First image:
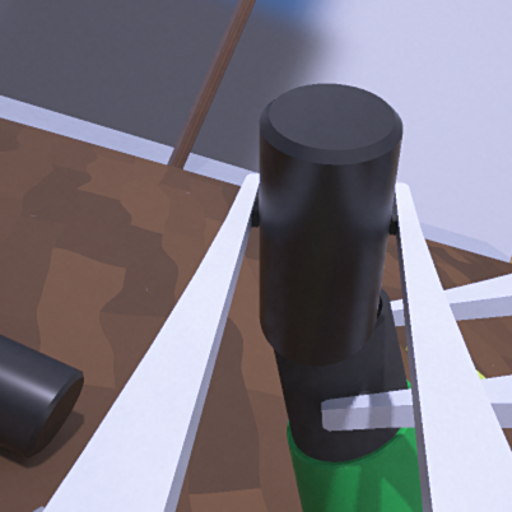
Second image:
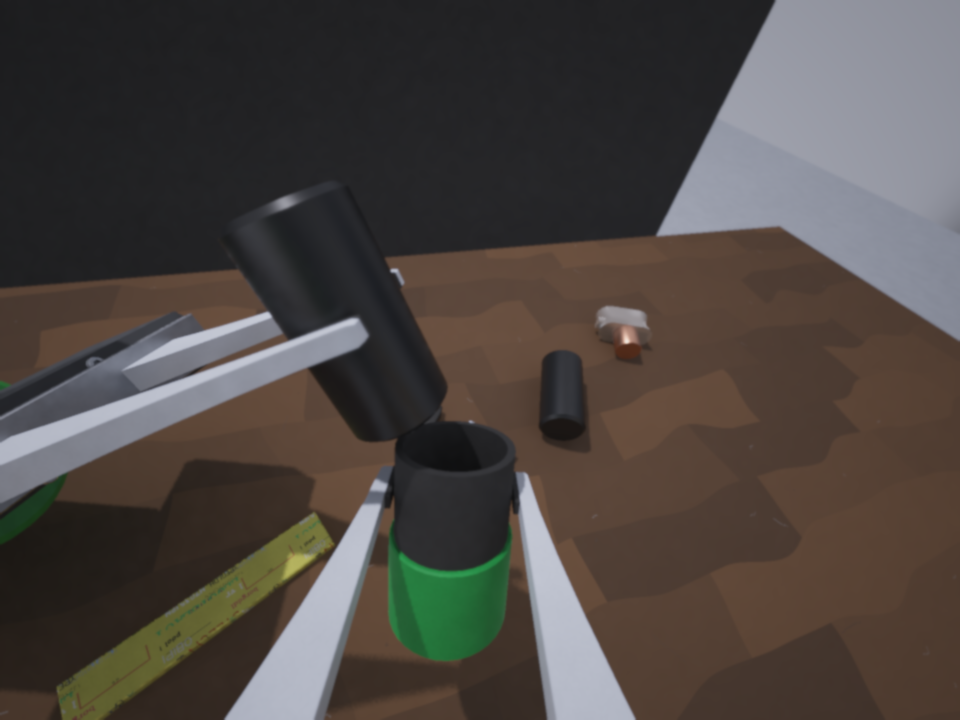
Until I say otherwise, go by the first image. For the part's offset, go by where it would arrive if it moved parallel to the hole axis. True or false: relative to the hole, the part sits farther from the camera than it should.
False
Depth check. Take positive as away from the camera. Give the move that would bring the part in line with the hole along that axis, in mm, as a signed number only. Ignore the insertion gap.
+16.7
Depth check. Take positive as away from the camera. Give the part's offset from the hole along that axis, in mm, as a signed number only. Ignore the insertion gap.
-16.7
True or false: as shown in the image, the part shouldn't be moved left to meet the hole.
True
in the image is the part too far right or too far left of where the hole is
too far left
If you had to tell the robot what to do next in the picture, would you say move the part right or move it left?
I'd say move it right.
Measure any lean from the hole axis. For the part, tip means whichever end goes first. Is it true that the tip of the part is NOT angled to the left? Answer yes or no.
no
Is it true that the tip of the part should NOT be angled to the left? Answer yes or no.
yes
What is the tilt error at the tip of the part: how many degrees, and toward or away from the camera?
26.7° away from the camera
